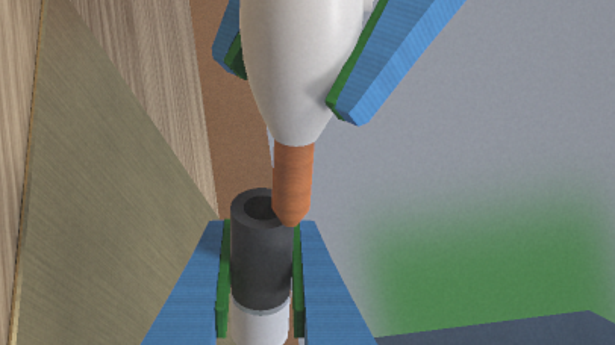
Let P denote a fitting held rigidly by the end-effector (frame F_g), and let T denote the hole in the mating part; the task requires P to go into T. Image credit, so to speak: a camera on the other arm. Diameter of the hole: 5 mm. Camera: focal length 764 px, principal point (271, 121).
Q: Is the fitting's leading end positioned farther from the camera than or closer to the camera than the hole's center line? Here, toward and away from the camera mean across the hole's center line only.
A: Closer
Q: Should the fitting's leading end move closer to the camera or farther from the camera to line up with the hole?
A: Farther
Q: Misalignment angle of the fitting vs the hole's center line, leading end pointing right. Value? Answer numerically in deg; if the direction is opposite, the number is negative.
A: 0.0
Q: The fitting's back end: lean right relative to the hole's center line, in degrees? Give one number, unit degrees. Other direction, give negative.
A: 0.0
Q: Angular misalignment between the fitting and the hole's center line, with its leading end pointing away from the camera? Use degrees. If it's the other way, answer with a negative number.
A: 0.0
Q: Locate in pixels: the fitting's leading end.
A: (290, 221)
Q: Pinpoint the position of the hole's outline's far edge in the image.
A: (263, 195)
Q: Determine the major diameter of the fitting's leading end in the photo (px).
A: 18 px
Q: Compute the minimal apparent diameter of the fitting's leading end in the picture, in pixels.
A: 11 px
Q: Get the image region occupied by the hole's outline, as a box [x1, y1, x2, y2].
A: [243, 195, 282, 220]
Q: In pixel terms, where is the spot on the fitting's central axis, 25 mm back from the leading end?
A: (299, 43)
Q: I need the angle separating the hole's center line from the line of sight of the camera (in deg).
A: 50.6 degrees
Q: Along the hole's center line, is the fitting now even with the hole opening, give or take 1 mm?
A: Yes
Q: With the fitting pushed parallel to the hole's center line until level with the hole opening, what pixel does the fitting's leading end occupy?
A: (290, 222)
